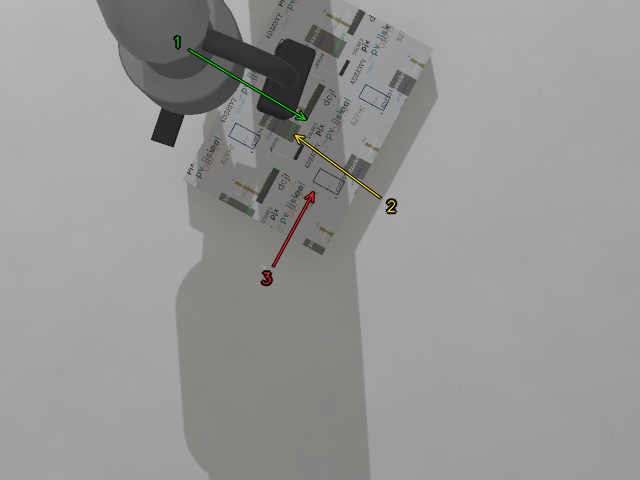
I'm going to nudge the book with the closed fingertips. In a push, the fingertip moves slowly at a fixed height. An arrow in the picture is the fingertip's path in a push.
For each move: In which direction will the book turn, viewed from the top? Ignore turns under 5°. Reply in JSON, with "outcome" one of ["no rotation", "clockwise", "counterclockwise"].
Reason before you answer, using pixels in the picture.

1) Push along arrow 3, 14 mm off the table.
Center of mass: [308, 116]
Path: [273, 265] to [312, 193]
Looking along the push, its line passes 32 mm right of the center of mass.
Pushing on the right turns it counterclockwise.
Answer: {"outcome": "counterclockwise"}
